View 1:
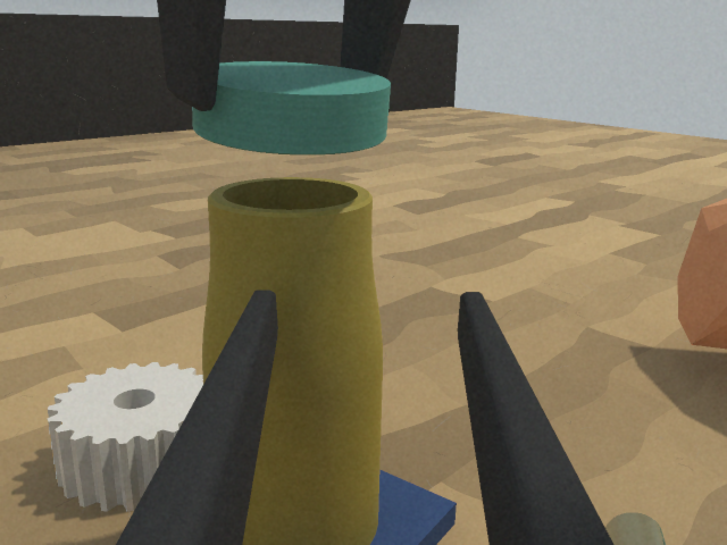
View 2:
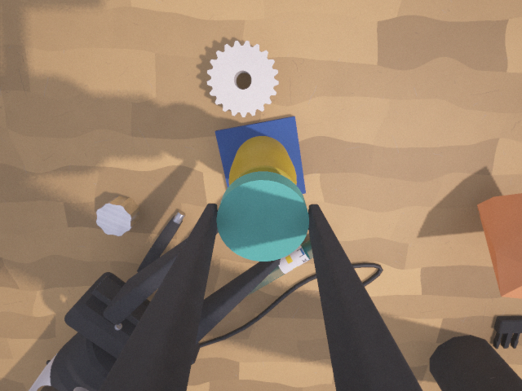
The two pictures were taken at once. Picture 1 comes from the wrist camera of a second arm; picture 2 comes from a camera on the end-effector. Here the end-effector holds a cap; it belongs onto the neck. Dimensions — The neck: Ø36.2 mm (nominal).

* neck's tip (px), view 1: [291, 193]
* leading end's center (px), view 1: [291, 130]
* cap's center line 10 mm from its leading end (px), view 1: [292, 82]
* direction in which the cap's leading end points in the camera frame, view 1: [-0.07, 0.91, 0.41]
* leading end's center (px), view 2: [263, 211]
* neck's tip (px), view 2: [263, 200]
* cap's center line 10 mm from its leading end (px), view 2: [262, 221]
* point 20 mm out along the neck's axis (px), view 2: [264, 214]
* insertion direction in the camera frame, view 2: [-0.01, -0.32, 0.95]
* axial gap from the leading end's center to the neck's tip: 13.9 mm
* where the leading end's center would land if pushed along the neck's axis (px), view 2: [262, 201]
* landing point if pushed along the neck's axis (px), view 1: [292, 194]
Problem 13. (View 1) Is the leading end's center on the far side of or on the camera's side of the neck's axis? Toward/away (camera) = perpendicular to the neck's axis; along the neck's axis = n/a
camera's side
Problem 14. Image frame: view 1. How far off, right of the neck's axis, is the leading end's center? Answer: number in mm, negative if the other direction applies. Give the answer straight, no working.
0.2
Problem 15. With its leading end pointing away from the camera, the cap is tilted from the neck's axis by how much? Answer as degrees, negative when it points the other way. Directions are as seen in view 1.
5
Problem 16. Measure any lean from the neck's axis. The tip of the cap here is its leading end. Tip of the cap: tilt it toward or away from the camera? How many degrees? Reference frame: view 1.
Toward, 5°
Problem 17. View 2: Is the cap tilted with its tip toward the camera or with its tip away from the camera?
It's tilted 5° with its tip toward the camera.
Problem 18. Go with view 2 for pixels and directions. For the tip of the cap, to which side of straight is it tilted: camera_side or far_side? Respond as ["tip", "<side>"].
["tip", "camera_side"]
